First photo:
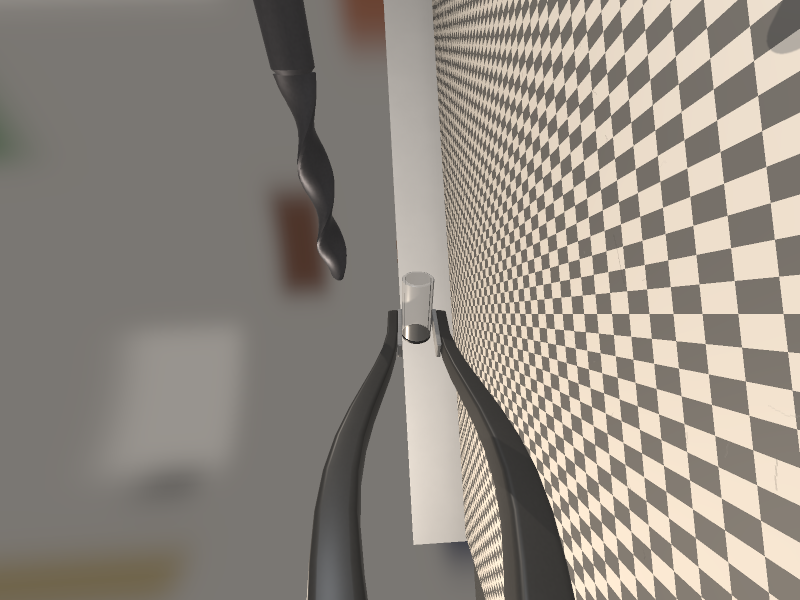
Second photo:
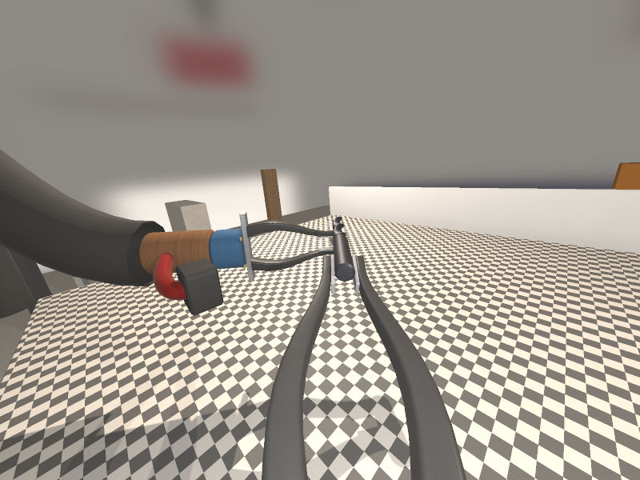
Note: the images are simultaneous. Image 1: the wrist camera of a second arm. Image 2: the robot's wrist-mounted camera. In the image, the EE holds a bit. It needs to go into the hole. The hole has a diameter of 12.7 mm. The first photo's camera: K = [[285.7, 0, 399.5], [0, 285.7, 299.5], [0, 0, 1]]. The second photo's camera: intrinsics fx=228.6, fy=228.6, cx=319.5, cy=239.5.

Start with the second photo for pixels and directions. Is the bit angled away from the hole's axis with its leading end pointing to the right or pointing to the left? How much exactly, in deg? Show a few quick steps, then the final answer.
Leading end at x=337, y=219
50 mm back along its center line: x=339, y=233
If it were straight, that would be at x=350, y=233
The difference has a component of 10.7 px to the left
At about 1.11 px/mm, that's 10.7 / 1.11 = 9.6 mm
Its back end leans asin(9.6 / 50) = 11° that way, so its leading end points to the right
Answer: 11° right

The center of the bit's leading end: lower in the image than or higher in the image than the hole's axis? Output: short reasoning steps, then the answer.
Leading end at x=337, y=219, hole at x=341, y=248
Gap along the axis ≈ 6.7 mm
Pushed straight in, it lands at x=336, y=218
Its miss has a component of 30.3 px toward the top of the picture
Scale that way ≈ 0.84 px/mm
Offset = 30.3 / 0.84 = 36.1 mm
Answer: higher
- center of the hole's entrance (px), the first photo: x=418, y=278
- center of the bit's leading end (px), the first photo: x=337, y=272
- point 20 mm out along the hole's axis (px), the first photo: x=419, y=238
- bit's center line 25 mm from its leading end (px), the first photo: x=326, y=221
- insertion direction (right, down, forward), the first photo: [0.00, 0.84, 0.54]
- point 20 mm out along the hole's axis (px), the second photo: x=346, y=255
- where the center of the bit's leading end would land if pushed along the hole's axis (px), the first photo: x=338, y=286
